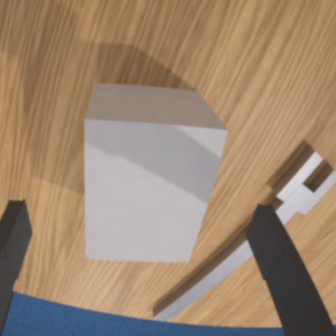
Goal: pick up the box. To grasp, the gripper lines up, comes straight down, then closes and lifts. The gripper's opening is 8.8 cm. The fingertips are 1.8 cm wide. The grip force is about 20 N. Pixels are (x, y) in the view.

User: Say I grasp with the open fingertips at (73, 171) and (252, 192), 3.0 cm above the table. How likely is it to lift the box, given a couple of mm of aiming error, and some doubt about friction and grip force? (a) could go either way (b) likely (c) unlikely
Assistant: b
